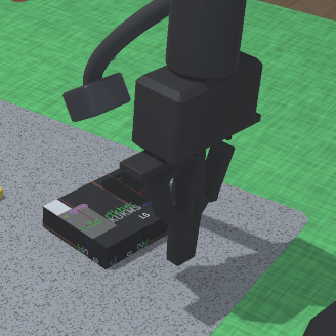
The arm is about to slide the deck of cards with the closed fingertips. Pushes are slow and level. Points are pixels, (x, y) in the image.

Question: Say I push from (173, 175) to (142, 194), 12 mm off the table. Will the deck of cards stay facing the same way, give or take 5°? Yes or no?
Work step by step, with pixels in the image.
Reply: In the image, it goes mostly left.
The center of mass is at (120, 212).
The push's line passes through the center of mass.
Pushing left, through the center of mass, slides it with almost no turn.
Answer: Yes
